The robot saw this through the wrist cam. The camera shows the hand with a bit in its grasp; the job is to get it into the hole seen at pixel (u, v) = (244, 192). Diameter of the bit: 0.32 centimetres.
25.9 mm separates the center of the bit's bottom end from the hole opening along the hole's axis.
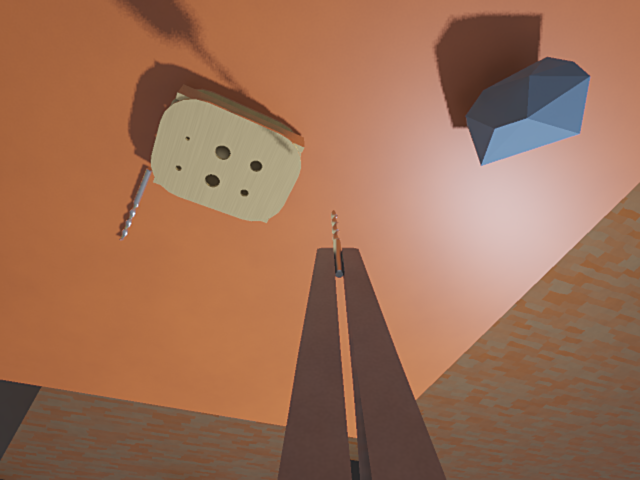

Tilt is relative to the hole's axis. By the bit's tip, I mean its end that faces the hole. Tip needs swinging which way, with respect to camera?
Toward the camera.
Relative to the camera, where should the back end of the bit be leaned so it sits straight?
Away from the camera
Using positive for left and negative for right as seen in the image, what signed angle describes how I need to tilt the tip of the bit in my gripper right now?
4°
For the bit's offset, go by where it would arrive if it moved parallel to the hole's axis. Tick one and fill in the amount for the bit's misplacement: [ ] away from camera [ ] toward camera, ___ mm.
Toward camera, 7 mm
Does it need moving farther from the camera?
Yes.
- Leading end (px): [334, 212]
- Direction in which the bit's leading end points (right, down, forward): [0.00, -0.45, 0.89]
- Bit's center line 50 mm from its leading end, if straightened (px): [344, 291]
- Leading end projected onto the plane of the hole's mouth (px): [330, 184]
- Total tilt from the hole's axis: 12 degrees
